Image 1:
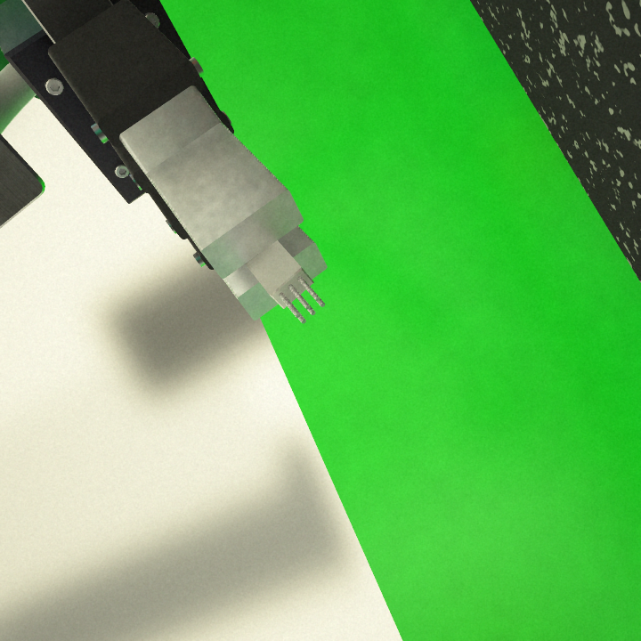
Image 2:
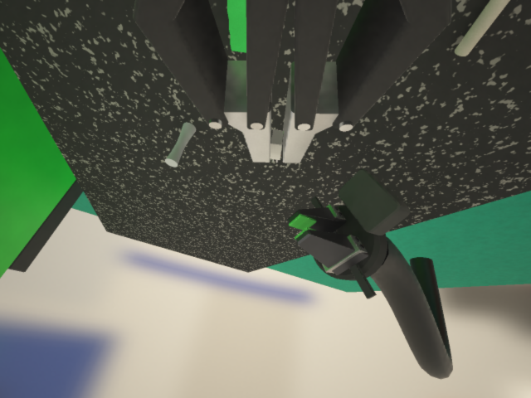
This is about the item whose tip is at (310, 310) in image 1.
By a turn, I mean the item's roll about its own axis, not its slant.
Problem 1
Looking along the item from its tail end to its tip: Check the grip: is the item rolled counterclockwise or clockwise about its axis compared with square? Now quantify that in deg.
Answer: Clockwise, 7°
